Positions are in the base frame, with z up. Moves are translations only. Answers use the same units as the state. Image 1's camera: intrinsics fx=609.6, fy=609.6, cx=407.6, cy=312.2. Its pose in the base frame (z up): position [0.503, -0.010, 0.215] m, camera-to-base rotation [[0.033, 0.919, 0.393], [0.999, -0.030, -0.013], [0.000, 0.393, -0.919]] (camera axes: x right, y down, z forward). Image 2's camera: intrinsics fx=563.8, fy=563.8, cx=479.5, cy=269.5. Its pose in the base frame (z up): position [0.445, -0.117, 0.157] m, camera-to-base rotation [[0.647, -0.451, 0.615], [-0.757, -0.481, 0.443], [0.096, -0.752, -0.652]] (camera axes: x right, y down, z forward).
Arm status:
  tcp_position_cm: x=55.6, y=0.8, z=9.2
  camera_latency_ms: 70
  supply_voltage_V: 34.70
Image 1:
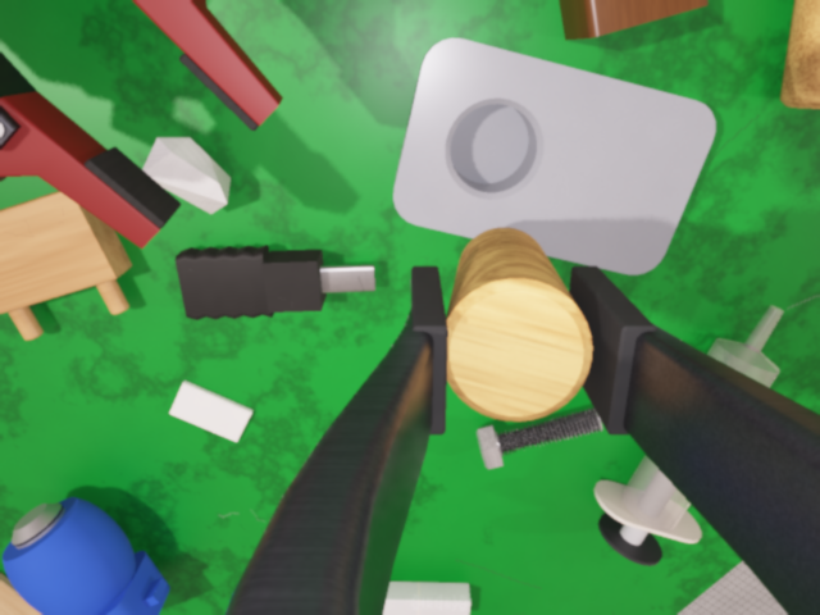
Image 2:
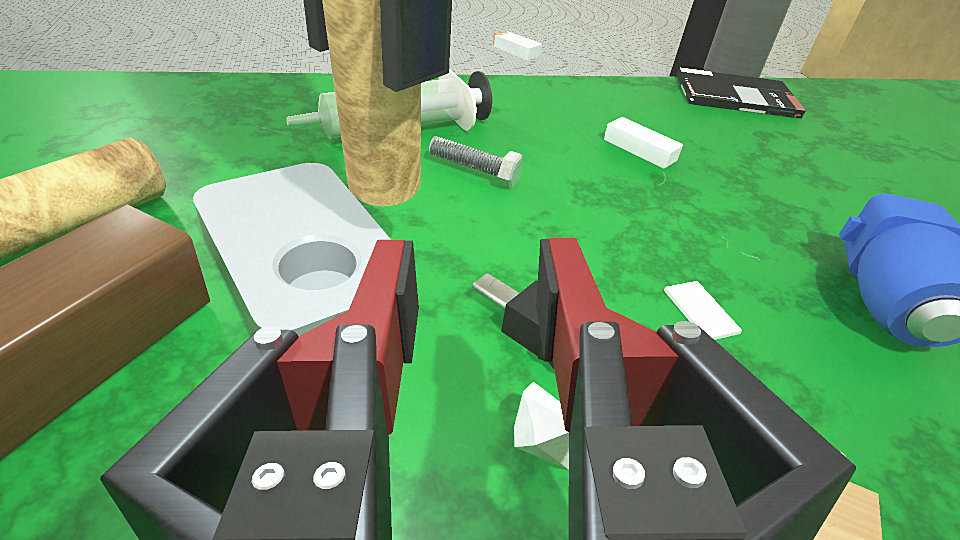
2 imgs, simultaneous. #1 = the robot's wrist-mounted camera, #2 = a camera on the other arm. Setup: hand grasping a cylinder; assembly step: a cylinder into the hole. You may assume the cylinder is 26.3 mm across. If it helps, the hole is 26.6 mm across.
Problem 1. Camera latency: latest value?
70 ms
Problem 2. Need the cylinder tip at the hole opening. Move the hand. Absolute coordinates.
x=52.4, y=0.7, z=7.4
